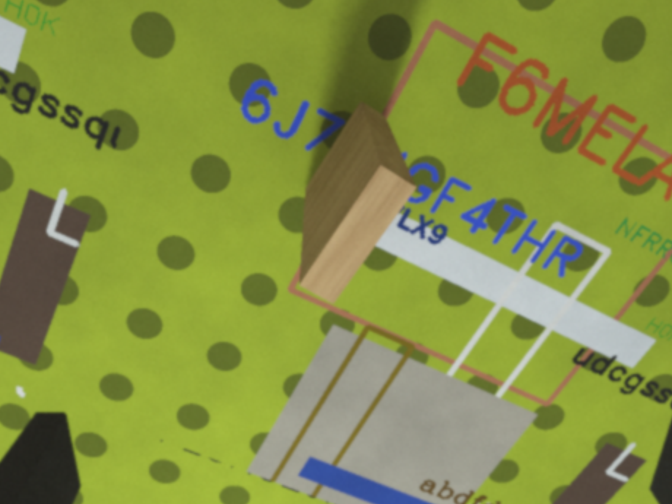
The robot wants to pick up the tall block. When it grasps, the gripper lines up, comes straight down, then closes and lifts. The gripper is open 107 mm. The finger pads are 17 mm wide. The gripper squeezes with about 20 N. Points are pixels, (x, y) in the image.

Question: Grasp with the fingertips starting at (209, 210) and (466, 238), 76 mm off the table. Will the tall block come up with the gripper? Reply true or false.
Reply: true
